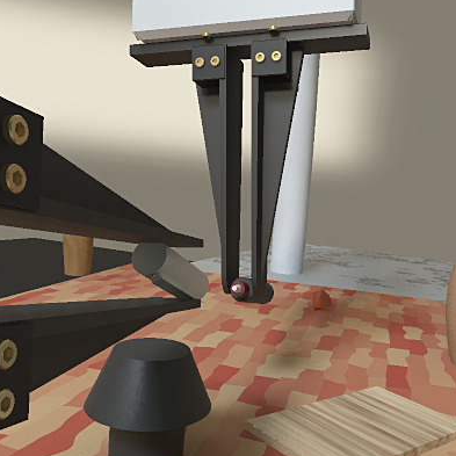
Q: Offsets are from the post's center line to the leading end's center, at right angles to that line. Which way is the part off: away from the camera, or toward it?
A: toward
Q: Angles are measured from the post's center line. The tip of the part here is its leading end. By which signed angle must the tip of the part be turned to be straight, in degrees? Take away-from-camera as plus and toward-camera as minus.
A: +6°
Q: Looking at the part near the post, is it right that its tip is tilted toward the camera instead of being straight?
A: Yes
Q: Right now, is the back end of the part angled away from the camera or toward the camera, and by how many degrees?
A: Away from the camera, 6 degrees
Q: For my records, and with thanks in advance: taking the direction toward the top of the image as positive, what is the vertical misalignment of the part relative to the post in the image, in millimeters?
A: -2 mm
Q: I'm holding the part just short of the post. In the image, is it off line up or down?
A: down
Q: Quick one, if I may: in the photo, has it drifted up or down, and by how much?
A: Down, 2 mm
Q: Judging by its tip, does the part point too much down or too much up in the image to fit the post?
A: down
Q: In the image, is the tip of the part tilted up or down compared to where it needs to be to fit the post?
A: down
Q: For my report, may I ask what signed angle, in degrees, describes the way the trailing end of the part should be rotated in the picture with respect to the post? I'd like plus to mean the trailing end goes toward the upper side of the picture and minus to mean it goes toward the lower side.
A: -13°
